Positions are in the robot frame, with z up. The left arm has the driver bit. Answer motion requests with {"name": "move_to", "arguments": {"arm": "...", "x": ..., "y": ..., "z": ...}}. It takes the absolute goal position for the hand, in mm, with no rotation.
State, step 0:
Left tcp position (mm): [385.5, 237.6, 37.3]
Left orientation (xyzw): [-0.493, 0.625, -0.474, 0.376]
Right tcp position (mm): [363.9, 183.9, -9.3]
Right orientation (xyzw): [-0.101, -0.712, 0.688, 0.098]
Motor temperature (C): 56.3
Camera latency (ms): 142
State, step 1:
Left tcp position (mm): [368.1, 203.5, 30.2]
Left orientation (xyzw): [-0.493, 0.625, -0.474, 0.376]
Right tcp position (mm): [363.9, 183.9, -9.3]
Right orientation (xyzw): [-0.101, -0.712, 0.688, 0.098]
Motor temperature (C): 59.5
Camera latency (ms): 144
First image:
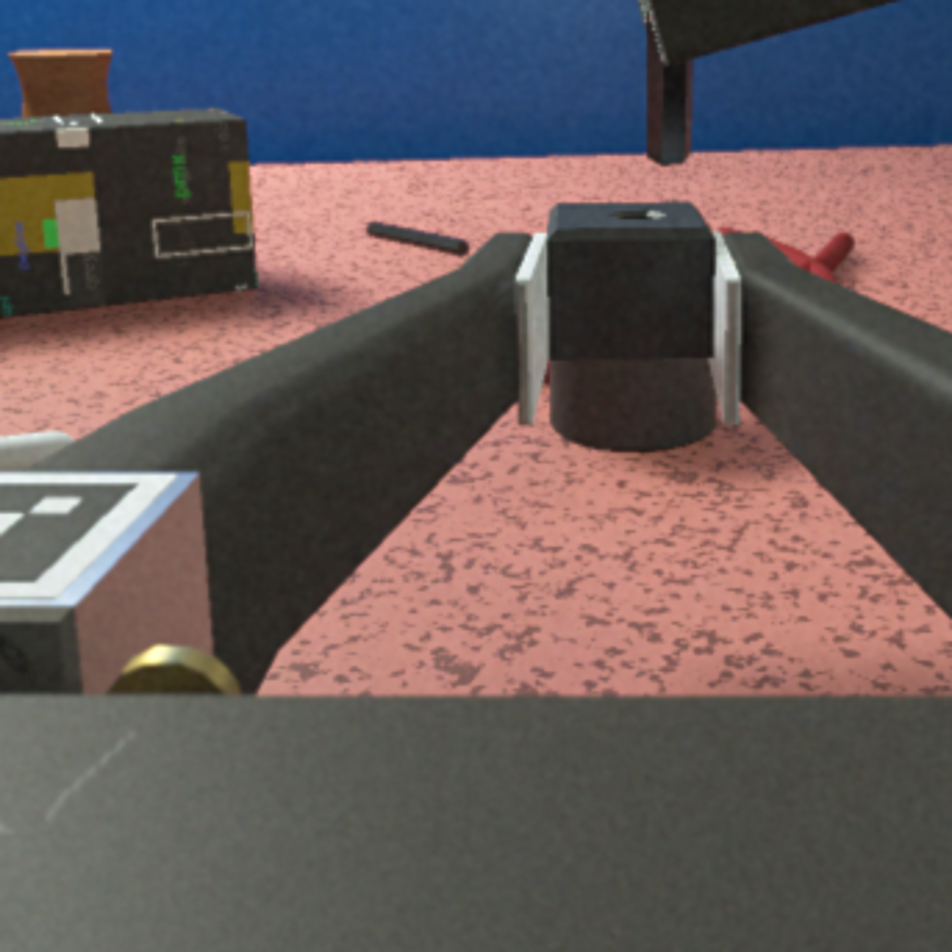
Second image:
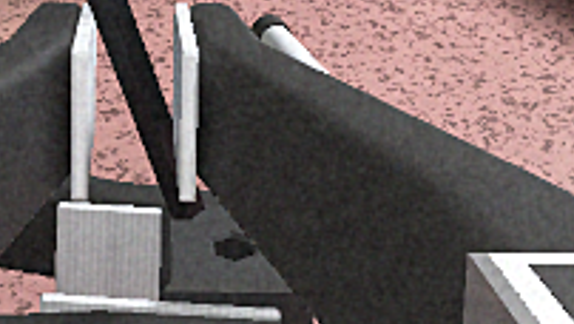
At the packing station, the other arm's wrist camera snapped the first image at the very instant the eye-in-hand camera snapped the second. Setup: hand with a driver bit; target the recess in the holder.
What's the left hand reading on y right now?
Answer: 203.5 mm
